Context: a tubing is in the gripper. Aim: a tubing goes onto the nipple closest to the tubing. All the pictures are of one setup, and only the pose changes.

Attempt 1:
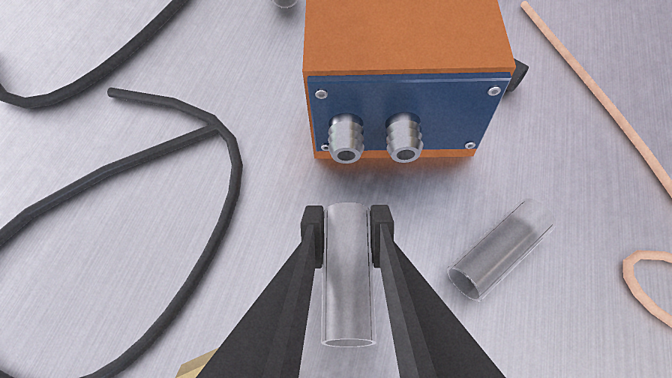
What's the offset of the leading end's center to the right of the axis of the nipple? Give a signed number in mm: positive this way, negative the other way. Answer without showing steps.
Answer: 0
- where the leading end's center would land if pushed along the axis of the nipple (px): (346, 155)

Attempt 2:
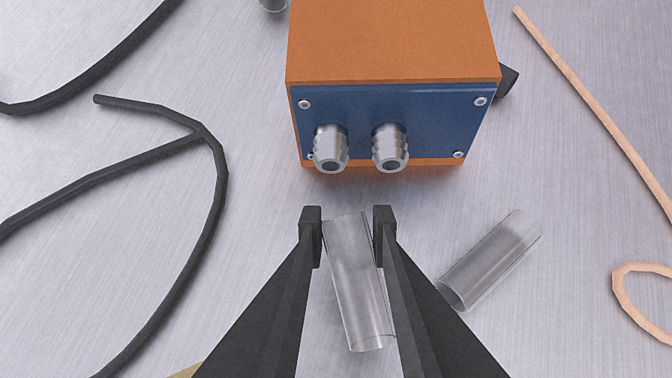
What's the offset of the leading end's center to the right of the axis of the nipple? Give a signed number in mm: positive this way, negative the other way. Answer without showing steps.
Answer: 5
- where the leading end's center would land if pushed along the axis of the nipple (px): (341, 165)
